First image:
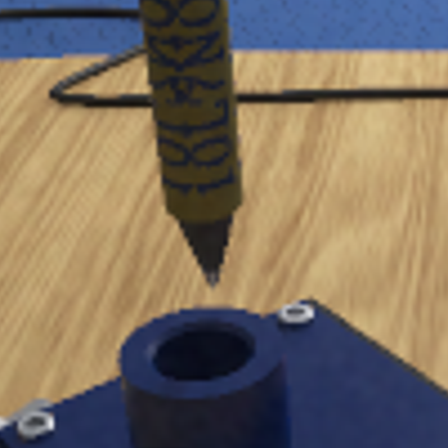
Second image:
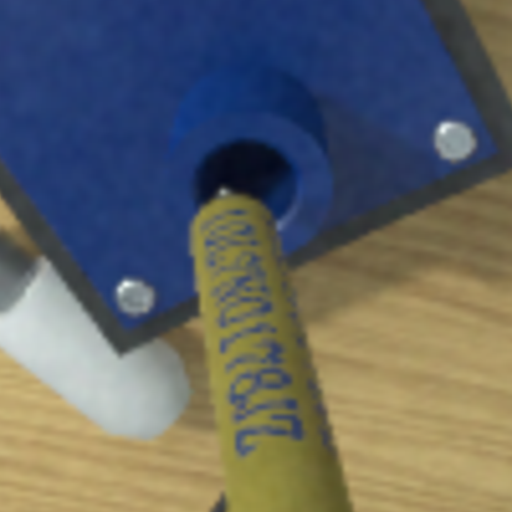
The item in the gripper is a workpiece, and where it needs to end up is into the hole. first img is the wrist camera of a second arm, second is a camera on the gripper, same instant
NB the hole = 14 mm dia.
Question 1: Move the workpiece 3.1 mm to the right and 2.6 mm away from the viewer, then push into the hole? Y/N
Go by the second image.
No. Swing the workpiece's back end 6° to the left, pivoting on its leading end. Then make that move, and slide it straight in.
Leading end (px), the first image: (213,286)
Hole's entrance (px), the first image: (200,350)
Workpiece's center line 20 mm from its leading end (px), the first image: (200,165)
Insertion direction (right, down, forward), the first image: [0.04, 0.75, 0.67]
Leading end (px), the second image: (225,193)
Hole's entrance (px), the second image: (247,188)
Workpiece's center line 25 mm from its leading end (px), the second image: (241,270)
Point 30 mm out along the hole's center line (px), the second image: (245,277)
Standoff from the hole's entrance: 8.5 mm
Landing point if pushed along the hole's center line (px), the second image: (226,171)
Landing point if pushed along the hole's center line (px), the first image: (218,337)

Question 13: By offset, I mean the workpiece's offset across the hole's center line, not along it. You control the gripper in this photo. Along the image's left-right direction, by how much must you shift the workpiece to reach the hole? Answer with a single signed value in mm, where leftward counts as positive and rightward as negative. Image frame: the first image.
+2.7 mm

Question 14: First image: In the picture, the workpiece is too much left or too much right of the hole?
Too much right
